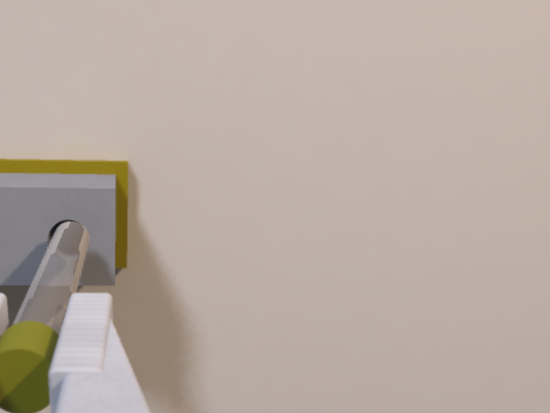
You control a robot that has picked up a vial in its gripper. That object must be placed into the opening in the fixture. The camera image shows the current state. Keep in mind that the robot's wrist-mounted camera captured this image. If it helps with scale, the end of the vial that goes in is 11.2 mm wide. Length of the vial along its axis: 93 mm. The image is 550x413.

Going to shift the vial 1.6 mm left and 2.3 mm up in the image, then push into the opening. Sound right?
No. That move goes the wrong way. Tilt the vial's rear end 2.3° right and 5.3° up in the image, pivoting on its leading end. Move the vial 1.6 mm left and 2.3 mm down in the image. Then guide it straight in.
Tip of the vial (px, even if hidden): [71, 238]
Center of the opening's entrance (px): [68, 240]
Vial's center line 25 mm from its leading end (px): [62, 263]
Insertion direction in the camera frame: [-0.04, -0.28, 0.96]
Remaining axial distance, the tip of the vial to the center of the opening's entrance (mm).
Hard to tell from nearly end-on: about 3 to 26 mm. A look from the side would help.
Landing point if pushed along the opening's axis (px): [73, 233]
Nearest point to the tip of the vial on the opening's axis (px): [67, 245]
